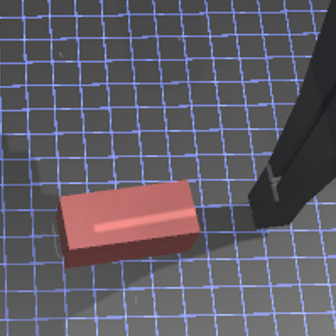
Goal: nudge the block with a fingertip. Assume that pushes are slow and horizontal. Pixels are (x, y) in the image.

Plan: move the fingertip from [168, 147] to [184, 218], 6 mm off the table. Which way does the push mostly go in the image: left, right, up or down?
down

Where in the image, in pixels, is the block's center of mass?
[125, 224]

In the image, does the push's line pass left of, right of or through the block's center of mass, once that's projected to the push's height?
Right of it

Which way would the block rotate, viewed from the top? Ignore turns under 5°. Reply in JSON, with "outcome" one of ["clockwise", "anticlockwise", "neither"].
{"outcome": "clockwise"}
